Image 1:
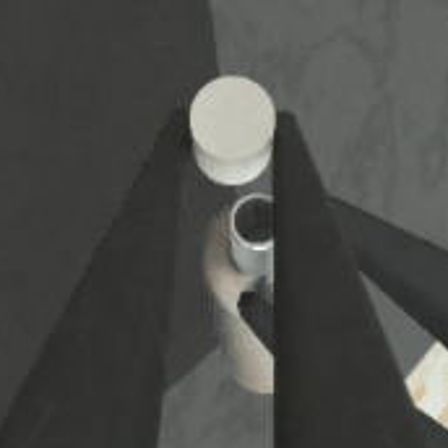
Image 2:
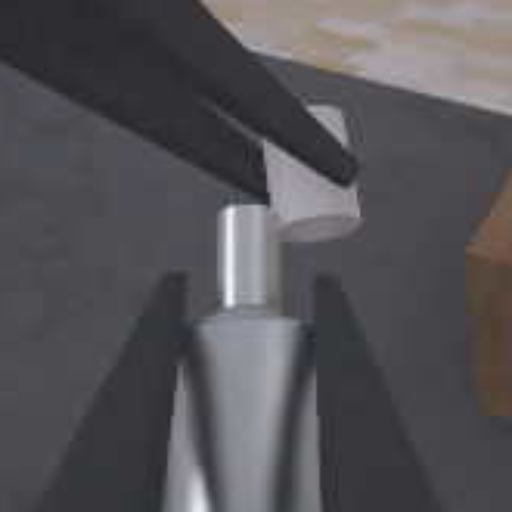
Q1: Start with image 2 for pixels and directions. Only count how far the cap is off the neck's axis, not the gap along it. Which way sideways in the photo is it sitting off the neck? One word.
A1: right
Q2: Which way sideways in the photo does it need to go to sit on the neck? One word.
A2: left
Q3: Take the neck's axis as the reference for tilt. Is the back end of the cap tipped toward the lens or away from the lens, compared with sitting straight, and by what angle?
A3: Toward the lens, 6°
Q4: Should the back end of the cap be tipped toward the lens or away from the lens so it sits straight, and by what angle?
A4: Away from the lens, 6°
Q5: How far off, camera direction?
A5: 8.7 mm too far from the camera.
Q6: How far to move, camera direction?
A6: 8.7 mm toward the camera.
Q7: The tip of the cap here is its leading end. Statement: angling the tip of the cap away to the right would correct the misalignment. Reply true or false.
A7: false
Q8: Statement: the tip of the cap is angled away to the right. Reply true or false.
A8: true
